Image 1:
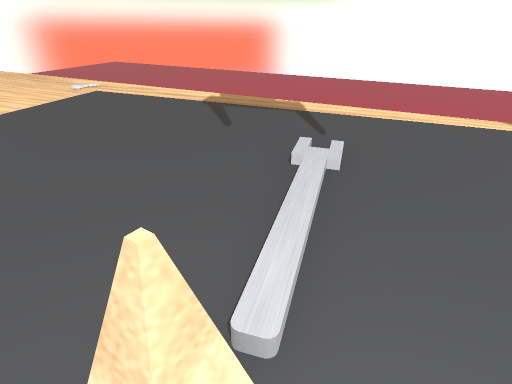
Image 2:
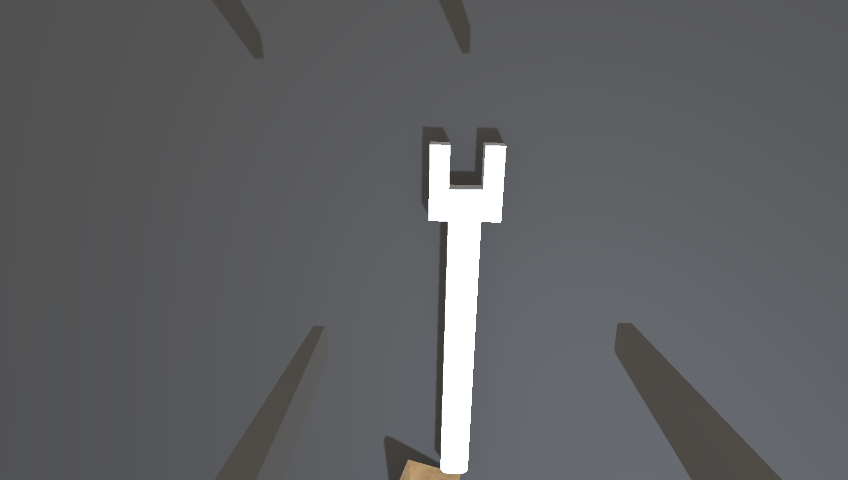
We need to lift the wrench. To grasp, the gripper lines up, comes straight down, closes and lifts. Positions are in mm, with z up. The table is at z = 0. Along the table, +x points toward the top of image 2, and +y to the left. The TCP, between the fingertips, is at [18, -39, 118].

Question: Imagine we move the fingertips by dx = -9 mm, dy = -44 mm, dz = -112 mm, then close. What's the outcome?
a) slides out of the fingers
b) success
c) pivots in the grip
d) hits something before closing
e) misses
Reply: d

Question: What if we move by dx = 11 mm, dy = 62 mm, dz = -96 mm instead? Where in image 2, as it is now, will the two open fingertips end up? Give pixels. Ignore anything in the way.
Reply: [241, 216] and [423, 213]

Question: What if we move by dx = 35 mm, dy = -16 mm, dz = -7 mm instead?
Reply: [375, 228] and [674, 223]

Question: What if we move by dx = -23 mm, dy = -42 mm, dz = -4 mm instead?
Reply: [457, 393] and [730, 391]

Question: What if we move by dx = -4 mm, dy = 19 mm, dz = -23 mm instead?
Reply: [288, 315] and [538, 313]

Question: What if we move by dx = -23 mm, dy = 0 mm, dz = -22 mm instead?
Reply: [343, 362] and [587, 360]

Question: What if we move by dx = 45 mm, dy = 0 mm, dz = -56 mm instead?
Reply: [348, 165] and [581, 161]

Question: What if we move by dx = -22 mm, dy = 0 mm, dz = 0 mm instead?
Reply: [331, 397] and [607, 395]

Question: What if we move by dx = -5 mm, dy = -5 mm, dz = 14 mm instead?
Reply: [336, 379] and [649, 377]
